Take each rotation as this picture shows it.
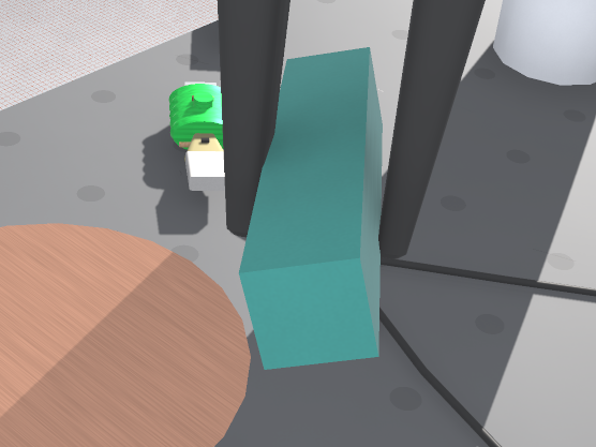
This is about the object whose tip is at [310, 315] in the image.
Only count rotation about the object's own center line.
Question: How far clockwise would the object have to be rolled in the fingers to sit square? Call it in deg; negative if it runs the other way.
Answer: 16
